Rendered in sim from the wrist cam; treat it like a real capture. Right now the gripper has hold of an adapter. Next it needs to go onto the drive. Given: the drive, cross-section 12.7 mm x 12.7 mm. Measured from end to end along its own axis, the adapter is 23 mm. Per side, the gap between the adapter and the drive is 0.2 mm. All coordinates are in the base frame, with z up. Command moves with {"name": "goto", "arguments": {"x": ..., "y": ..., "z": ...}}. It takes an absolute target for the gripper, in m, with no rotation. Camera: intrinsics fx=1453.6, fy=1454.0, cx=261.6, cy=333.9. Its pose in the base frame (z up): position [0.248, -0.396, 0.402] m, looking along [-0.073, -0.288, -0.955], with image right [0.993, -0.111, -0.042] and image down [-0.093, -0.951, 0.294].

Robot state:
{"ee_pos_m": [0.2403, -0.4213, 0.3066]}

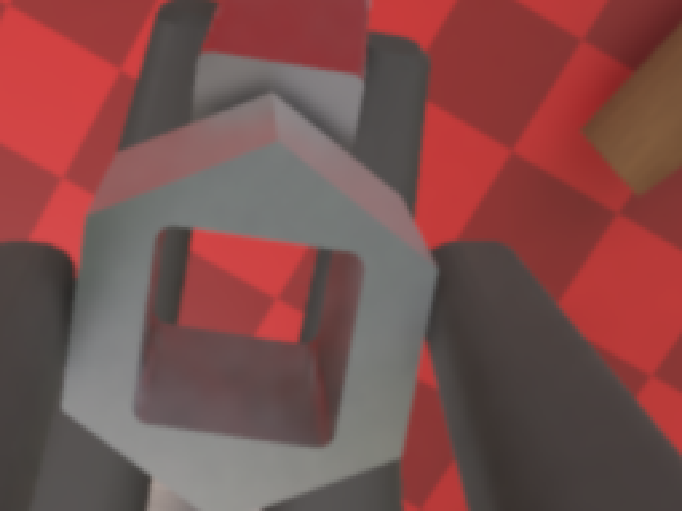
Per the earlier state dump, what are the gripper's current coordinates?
[0.2403, -0.4213, 0.3066]
